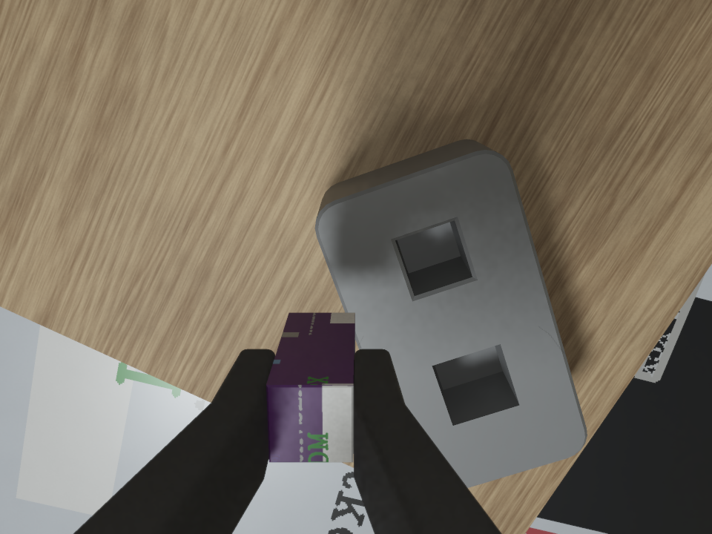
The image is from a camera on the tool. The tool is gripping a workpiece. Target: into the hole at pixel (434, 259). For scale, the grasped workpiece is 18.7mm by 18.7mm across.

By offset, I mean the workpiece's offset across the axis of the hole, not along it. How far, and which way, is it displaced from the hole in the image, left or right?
37.1 mm left
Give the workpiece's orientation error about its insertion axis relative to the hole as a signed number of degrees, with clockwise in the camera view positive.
19°
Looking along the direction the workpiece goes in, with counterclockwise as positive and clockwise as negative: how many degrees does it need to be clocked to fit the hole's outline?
19°
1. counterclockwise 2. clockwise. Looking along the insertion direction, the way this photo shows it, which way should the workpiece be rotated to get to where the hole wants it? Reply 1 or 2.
1
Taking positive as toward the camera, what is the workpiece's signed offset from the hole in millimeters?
-10.6 mm
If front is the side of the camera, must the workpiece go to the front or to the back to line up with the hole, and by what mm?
To the front, 10.6 mm.
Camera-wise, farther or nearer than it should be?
Farther
